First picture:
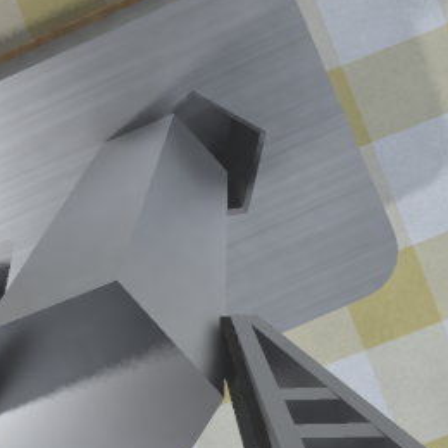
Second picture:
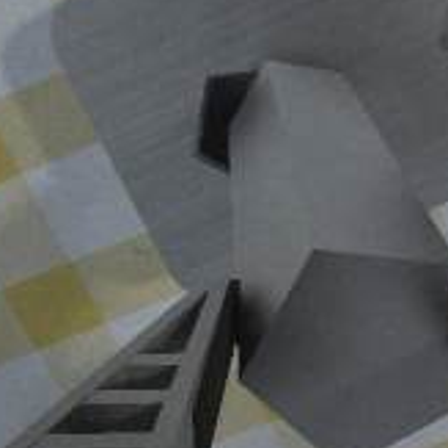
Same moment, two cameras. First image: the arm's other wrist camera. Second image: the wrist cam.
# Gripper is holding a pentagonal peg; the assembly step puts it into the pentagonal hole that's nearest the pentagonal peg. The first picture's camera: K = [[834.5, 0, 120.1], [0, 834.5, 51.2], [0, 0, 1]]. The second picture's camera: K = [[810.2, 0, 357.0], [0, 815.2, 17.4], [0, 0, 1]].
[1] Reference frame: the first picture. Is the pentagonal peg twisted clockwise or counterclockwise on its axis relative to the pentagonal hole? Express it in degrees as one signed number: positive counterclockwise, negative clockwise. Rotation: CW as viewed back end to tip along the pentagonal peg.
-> -18
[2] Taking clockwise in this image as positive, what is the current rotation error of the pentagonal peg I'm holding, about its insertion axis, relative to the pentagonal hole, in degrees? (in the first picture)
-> +18°
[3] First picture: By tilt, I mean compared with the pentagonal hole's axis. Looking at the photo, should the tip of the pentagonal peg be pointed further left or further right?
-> It should be pointed further left.
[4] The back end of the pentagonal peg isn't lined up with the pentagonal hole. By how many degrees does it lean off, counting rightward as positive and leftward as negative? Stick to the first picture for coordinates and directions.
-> -8°
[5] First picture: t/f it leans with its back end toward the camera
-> true
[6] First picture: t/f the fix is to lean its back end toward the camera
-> false
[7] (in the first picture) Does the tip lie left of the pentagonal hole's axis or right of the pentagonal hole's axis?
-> Left
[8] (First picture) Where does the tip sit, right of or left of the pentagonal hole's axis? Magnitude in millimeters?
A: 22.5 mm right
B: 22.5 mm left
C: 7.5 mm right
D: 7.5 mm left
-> D
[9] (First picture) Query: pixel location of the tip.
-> (160, 177)
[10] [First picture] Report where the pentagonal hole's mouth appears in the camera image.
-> (199, 161)
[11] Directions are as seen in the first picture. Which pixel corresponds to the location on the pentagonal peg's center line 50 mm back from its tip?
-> (126, 289)
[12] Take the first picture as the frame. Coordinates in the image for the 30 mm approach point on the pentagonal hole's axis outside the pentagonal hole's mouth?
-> (221, 216)
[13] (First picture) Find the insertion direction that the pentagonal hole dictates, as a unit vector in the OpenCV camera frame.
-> [-0.01, -0.14, 0.99]
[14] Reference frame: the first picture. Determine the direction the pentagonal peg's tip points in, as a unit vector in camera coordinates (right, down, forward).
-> [0.13, -0.12, 0.98]
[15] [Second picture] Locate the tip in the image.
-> (294, 117)
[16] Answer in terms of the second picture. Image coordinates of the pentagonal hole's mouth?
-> (256, 127)
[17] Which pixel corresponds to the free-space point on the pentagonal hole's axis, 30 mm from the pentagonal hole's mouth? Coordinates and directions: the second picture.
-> (236, 186)
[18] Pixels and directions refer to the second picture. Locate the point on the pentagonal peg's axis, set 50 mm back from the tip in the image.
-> (330, 235)
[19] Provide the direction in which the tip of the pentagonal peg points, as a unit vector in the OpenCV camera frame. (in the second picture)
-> [-0.17, -0.17, 0.97]
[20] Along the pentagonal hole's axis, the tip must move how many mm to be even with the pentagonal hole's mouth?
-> 1.7 mm
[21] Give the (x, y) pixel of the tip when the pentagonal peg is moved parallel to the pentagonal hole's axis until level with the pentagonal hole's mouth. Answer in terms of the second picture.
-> (294, 114)
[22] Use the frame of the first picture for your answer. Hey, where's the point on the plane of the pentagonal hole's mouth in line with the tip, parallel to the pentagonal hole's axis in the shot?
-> (160, 174)
